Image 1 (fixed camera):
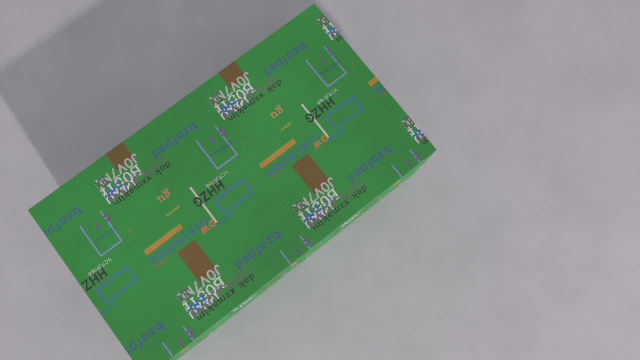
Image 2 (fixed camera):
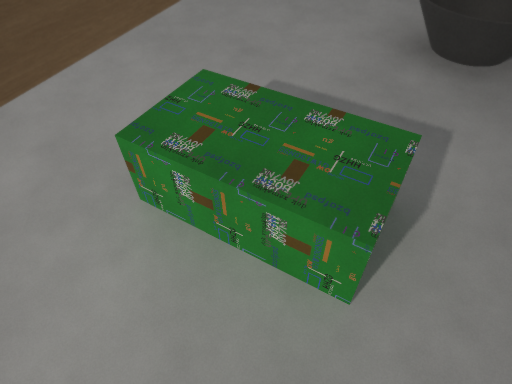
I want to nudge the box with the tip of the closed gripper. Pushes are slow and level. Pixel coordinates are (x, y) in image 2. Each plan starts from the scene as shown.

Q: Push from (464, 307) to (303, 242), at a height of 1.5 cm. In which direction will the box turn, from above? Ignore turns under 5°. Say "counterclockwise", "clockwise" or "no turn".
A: clockwise

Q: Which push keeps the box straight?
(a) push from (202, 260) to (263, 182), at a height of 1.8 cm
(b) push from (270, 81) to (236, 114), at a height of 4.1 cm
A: (a)

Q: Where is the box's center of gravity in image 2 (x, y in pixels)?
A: (266, 170)
